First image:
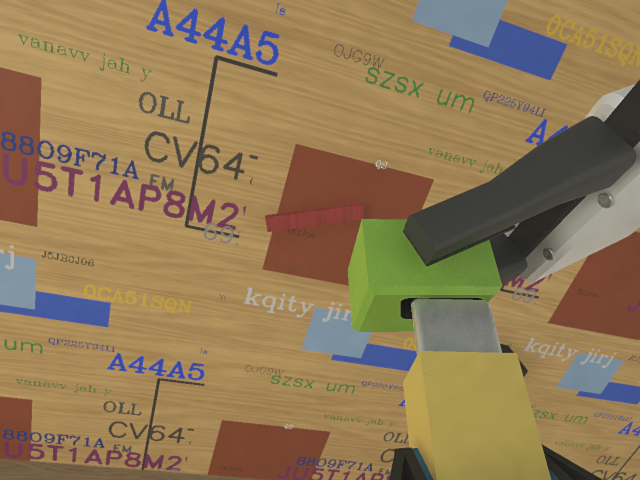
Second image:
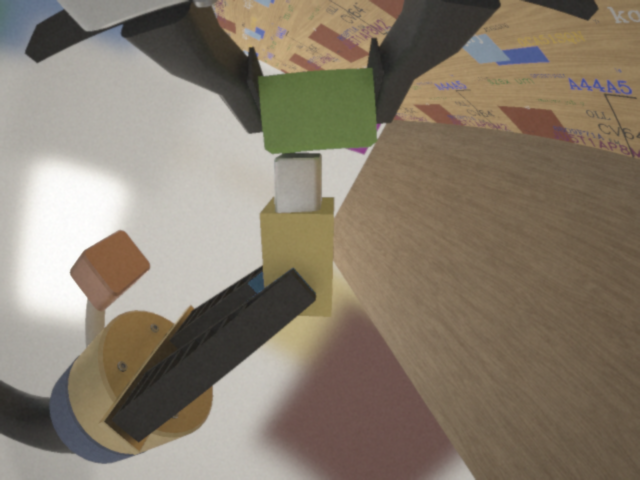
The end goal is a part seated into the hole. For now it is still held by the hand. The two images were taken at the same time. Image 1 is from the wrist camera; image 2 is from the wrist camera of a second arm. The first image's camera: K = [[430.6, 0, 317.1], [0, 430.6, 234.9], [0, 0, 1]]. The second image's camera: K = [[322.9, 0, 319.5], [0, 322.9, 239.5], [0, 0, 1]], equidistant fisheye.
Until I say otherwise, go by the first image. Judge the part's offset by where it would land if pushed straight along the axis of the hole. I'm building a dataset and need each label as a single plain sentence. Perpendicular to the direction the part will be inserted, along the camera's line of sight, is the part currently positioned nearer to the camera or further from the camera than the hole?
It is positioned nearer to the camera.
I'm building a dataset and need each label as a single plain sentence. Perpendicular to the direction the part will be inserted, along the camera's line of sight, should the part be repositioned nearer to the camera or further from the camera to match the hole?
It should be repositioned further from the camera.
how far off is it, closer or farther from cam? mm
closer, 2 mm
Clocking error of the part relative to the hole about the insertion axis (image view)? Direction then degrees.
CCW 3 deg
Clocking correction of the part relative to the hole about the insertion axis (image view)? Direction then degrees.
CW 3 deg
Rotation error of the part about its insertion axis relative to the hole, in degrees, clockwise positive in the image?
-3
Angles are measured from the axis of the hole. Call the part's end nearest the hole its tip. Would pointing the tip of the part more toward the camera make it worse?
No
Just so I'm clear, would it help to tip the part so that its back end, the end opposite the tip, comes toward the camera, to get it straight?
No
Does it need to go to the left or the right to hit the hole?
left
